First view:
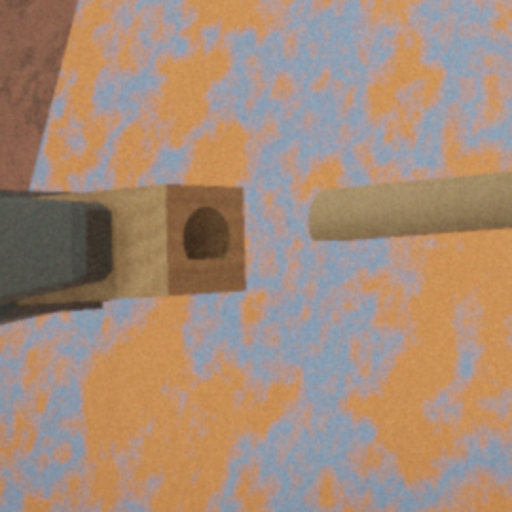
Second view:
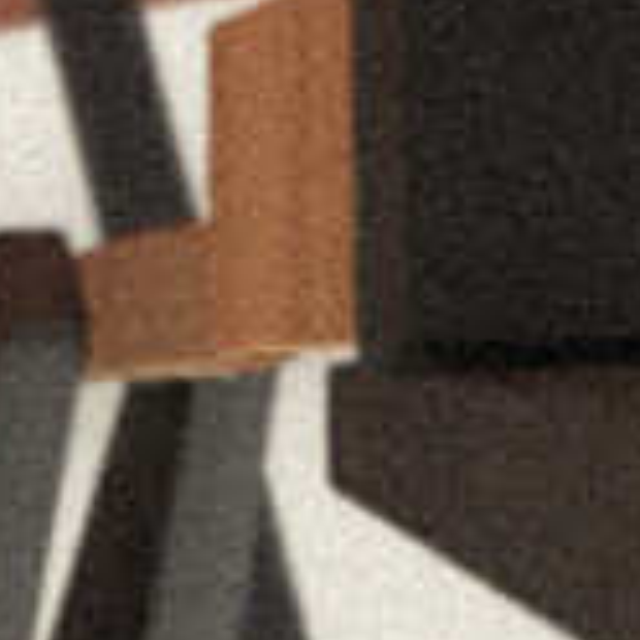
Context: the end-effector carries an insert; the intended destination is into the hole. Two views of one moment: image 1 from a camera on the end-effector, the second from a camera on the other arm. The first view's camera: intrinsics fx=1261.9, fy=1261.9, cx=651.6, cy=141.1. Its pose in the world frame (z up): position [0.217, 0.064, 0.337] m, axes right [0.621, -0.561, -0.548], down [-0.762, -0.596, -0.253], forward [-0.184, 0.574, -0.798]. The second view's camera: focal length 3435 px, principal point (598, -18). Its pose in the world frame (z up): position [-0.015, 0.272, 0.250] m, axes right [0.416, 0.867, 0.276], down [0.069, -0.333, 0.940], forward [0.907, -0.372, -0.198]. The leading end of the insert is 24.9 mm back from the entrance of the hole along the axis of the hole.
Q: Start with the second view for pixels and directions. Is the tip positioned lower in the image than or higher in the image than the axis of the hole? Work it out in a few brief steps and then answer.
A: Tip at (254, 290), hole at (365, 187)
Gap along the axis ≈ 24.9 mm
Pushed straight in, it lands at (382, 271)
Its miss has a component of 84.8 px toward the bottom of the picture
Scale that way ≈ 20.61 px/mm
Offset = 84.8 / 20.61 = 4.1 mm
Answer: lower
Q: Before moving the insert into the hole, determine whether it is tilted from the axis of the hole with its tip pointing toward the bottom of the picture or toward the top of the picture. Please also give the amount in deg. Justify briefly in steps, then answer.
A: Tip at (254, 290)
30 mm back along its center line: (136, 308)
If it were straight, that would be at (136, 308)
The difference has a component of 0.0 px toward the top of the picture
At about 15.79 px/mm, that's 0.0 / 15.79 = 0.0 mm
Its tail end leans asin(0.0 / 30) = 0° that way
Answer: 0 degrees
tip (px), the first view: (329, 222)
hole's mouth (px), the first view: (207, 239)
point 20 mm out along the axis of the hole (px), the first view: (319, 230)
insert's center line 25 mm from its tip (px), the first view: (490, 208)
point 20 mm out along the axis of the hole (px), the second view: (262, 212)
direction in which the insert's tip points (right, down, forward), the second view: [0.34, -0.12, -0.93]
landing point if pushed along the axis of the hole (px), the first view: (186, 234)
